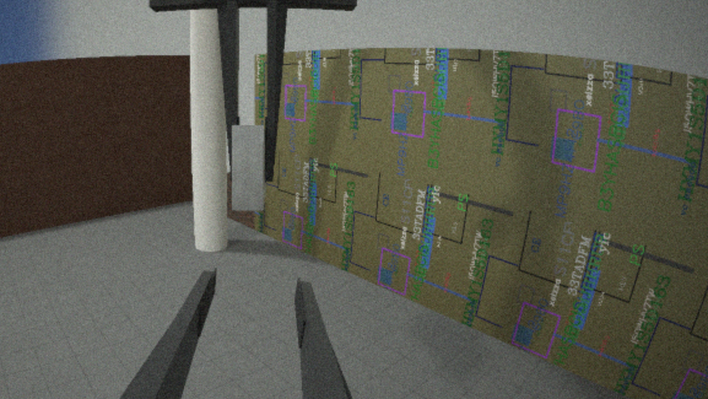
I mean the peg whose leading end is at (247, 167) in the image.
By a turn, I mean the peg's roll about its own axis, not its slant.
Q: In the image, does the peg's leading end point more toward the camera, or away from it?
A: Toward
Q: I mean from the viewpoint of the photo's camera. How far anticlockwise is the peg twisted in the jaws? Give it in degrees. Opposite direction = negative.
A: 0
